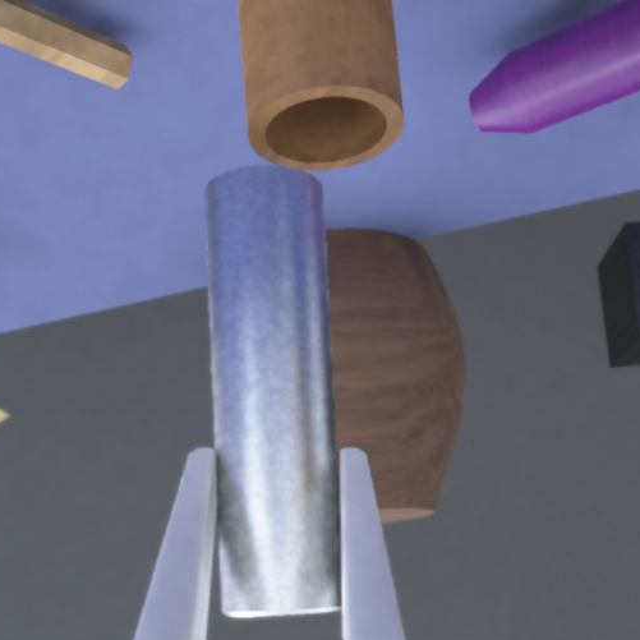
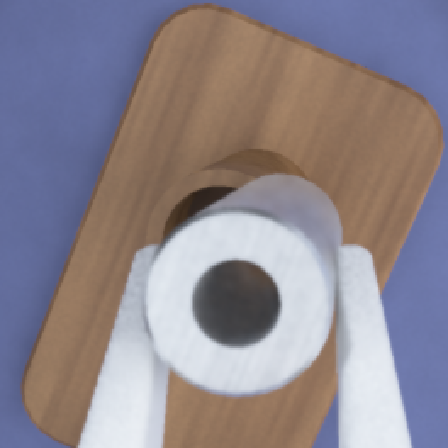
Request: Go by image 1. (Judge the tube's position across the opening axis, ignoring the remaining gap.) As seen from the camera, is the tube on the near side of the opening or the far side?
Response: far
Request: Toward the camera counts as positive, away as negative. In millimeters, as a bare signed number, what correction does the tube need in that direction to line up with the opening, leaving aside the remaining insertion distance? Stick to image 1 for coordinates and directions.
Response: 2.1
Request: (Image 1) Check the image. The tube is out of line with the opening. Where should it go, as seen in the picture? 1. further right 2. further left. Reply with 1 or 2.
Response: 1
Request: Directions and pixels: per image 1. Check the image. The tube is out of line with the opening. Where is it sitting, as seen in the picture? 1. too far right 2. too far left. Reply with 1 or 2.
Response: 2
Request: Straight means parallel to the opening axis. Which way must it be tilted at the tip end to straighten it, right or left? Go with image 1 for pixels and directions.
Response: left
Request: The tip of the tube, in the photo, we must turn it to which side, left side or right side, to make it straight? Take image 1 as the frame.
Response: left
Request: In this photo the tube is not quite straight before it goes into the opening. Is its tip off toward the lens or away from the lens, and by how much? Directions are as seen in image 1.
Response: Toward the lens, 2°
